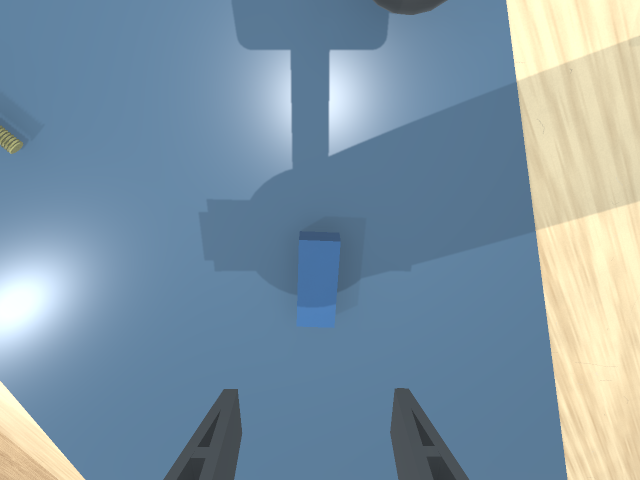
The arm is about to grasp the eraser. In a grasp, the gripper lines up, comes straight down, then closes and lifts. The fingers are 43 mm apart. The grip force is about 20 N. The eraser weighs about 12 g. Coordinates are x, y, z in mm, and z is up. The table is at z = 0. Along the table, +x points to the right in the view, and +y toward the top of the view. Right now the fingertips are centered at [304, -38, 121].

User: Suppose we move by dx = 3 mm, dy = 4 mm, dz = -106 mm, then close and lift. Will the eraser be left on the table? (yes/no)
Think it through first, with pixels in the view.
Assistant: Open fingertips: [280, 242] and [363, 242]
Their height above the table: 15 mm
Way in: clear.
Between the pads: nothing. They close 3 mm short of it.
Answer: yes
